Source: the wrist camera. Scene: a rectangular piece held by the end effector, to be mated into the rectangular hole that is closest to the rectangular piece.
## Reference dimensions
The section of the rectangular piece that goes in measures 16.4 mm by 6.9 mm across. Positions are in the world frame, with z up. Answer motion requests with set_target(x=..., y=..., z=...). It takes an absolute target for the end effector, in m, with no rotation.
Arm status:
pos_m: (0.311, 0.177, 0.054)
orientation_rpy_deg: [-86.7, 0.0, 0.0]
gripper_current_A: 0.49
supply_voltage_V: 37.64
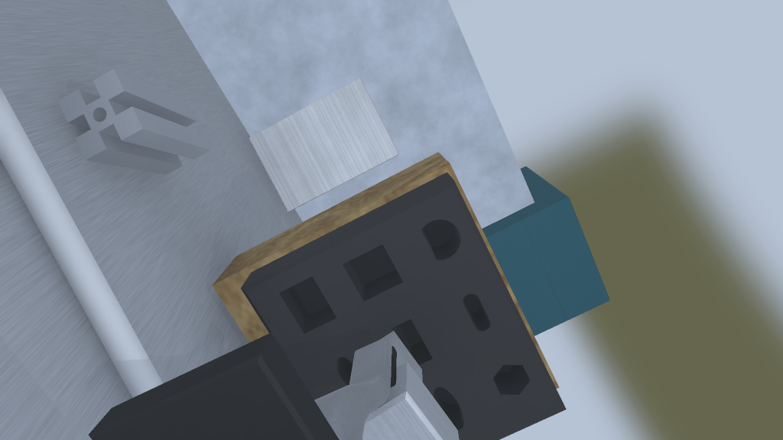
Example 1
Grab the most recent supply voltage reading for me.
37.64 V

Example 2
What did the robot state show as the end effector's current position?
(0.311, 0.177, 0.054)
